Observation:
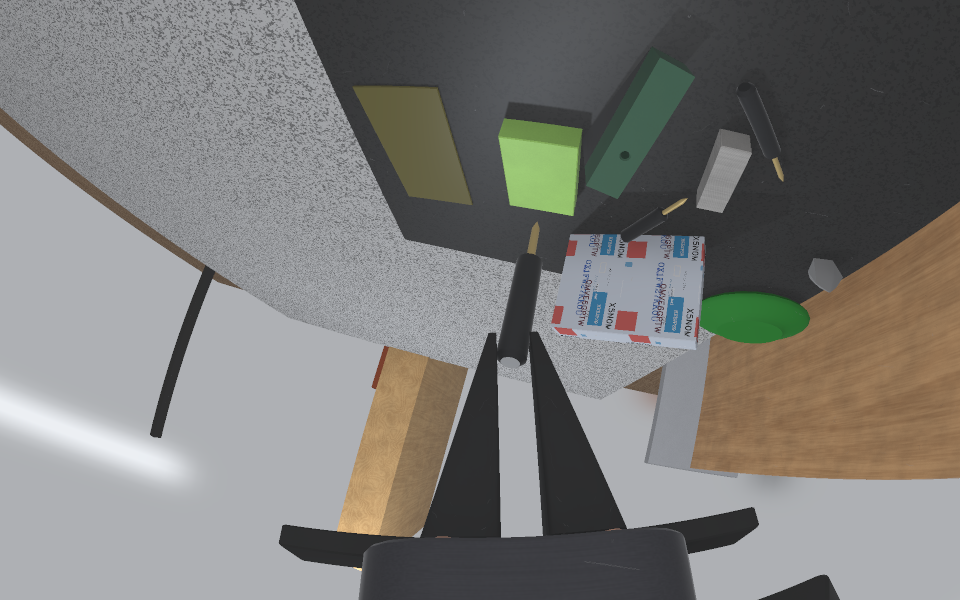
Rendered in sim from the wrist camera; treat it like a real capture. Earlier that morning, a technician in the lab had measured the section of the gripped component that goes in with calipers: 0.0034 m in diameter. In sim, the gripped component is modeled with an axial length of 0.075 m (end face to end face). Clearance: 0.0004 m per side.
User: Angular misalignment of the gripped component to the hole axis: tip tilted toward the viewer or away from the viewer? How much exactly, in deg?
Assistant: away, 1°
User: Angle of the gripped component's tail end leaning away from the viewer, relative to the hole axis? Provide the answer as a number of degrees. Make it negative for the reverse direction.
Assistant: -1
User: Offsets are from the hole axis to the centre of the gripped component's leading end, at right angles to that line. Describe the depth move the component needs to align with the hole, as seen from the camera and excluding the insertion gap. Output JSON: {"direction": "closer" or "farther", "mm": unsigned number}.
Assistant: {"direction": "closer", "mm": 15.5}
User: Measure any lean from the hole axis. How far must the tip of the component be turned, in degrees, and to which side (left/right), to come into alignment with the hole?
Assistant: 3 degrees, left
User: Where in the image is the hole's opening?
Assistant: (625, 155)
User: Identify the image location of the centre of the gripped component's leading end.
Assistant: (537, 222)
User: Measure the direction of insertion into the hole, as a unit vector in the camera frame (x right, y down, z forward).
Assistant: [0.14, -0.75, 0.65]
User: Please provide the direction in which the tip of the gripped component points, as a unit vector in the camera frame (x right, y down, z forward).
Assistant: [0.19, -0.74, 0.65]
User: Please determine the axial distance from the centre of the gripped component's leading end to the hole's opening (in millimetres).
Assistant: 29.5 mm
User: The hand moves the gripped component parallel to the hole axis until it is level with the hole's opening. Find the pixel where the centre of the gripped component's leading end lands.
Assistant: (540, 186)
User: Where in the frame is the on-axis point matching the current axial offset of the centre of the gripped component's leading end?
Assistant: (633, 189)
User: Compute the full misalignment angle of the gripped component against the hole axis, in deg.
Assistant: 3°
